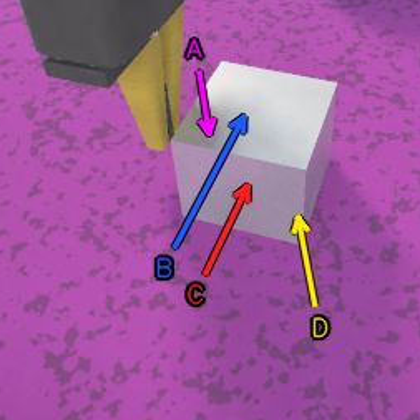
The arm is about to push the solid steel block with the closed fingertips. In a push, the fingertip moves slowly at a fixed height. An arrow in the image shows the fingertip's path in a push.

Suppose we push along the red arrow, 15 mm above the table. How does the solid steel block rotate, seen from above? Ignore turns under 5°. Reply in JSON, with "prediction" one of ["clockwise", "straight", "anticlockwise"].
{"prediction": "straight"}
